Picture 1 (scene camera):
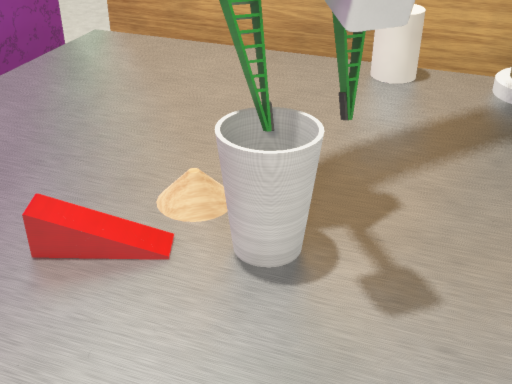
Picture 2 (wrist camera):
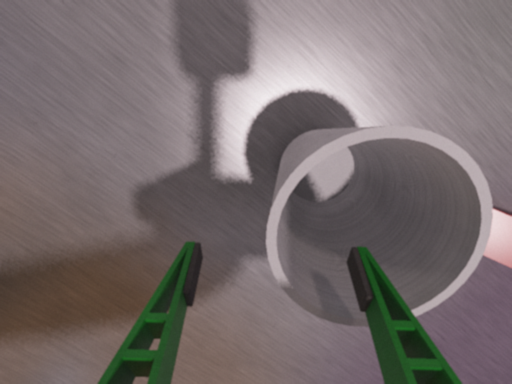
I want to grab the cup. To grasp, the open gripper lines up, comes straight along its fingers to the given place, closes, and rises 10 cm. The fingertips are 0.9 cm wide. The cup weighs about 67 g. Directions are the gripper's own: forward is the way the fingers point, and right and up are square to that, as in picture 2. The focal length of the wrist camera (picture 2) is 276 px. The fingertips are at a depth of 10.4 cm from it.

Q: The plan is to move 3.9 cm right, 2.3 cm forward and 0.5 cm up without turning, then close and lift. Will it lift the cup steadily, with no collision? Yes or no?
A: No
